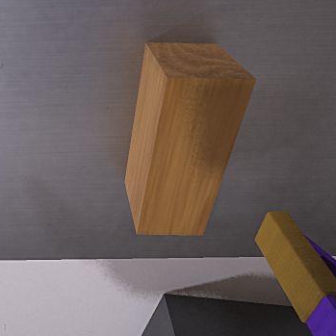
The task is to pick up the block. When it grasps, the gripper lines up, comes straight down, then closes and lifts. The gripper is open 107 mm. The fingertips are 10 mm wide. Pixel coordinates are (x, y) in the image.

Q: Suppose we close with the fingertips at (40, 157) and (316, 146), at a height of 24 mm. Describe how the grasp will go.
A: It's held firmly, and lifts cleanly.
